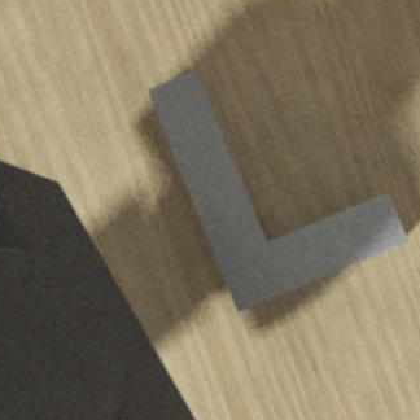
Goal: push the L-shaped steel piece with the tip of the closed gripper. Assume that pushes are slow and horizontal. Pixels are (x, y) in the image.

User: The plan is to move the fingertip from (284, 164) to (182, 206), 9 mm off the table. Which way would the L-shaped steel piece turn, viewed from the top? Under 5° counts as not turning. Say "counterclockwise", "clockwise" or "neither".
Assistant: counterclockwise
